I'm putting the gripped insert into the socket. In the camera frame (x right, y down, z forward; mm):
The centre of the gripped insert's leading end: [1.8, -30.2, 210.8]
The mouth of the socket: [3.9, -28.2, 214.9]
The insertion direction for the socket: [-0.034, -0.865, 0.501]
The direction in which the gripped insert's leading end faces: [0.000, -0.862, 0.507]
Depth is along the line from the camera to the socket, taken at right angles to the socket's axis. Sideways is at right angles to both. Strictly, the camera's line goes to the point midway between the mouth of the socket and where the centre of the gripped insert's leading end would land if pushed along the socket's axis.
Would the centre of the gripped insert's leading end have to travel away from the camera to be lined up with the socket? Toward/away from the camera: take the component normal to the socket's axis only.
Yes
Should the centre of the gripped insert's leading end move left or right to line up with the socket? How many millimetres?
1.9 mm right
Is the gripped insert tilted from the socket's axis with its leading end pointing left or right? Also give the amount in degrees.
2.0° right
